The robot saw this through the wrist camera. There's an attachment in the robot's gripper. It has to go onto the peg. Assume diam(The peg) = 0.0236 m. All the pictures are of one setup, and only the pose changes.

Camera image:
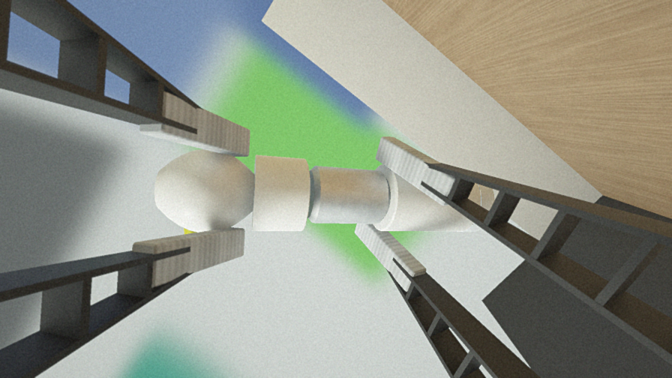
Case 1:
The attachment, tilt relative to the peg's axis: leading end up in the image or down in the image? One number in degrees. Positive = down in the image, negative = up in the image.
0
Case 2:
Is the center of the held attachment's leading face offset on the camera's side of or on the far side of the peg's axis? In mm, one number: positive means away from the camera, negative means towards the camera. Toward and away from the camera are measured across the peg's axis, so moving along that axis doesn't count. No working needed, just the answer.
0
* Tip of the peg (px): [308, 194]

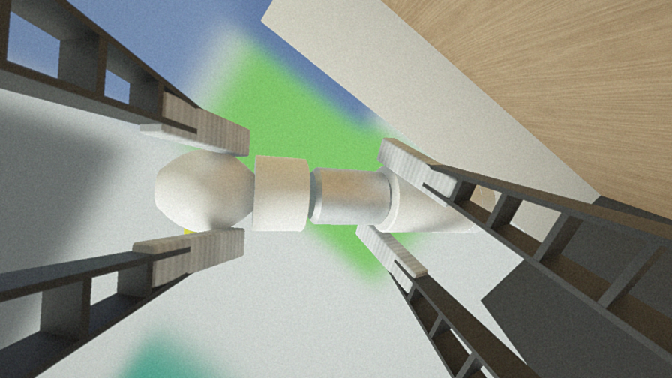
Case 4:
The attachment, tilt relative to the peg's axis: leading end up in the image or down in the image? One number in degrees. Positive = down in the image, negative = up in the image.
0
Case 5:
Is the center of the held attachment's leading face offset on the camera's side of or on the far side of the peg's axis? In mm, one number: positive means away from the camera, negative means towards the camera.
0
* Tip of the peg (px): [310, 195]

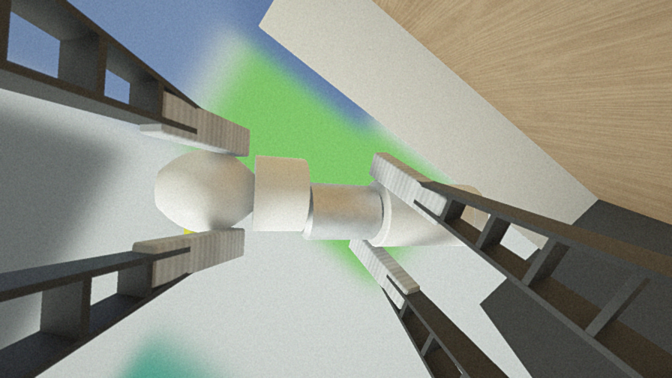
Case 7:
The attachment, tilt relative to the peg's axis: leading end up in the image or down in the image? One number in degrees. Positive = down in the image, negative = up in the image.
0
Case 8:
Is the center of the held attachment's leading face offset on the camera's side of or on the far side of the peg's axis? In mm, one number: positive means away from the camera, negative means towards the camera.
-1
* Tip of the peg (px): [301, 210]

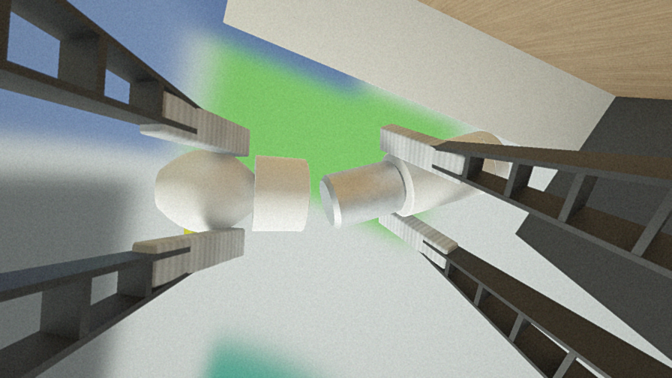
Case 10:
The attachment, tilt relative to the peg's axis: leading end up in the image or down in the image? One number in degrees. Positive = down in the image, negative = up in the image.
16
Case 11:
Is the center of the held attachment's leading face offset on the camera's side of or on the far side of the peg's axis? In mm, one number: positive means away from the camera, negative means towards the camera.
-1
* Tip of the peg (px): [326, 203]

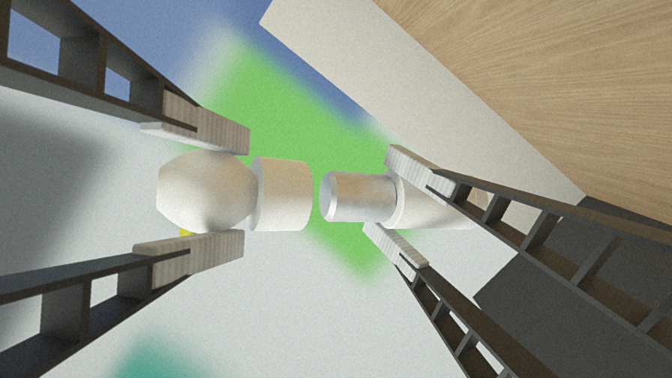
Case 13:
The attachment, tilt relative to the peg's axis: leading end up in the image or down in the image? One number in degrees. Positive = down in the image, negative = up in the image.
1
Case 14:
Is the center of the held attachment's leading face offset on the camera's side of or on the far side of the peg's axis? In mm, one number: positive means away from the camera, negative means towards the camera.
-6
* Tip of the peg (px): [324, 195]

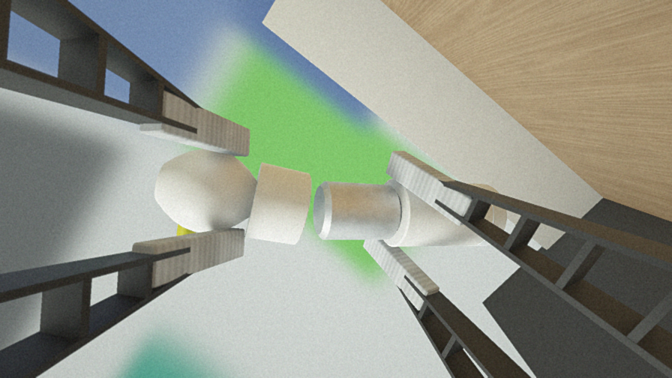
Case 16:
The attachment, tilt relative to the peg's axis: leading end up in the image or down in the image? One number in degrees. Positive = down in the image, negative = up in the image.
9
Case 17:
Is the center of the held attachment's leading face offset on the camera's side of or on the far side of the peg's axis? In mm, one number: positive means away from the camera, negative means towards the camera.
4
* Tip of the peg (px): [318, 210]

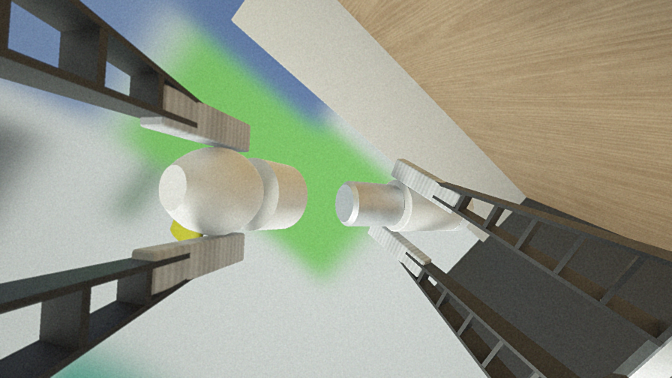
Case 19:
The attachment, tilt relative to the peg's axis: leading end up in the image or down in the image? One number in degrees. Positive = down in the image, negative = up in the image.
1
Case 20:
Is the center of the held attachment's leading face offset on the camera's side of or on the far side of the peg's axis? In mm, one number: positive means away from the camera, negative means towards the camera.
-2
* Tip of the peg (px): [344, 203]

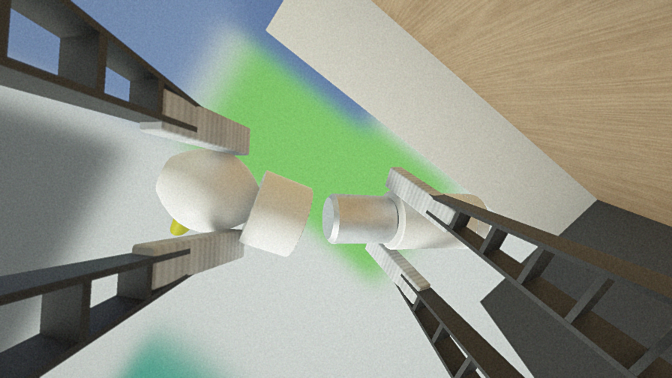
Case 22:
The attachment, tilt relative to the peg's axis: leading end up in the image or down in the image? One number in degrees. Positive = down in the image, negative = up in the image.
18
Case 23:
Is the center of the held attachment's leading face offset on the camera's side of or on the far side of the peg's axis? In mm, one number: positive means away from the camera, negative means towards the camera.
-14
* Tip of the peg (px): [327, 218]
